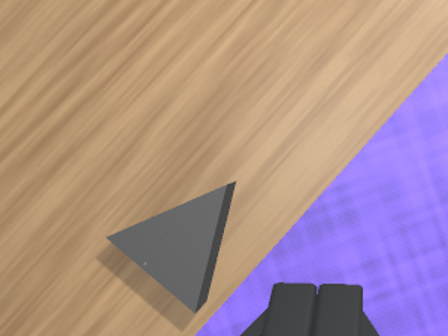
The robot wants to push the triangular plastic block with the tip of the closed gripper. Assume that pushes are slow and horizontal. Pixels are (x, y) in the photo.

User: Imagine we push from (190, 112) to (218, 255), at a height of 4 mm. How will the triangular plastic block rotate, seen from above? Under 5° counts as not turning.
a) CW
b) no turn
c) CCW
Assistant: a

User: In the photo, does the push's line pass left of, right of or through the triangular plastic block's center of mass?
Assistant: Right of it

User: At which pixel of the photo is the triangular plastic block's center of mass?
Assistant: (182, 241)

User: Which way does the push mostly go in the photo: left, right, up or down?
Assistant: down
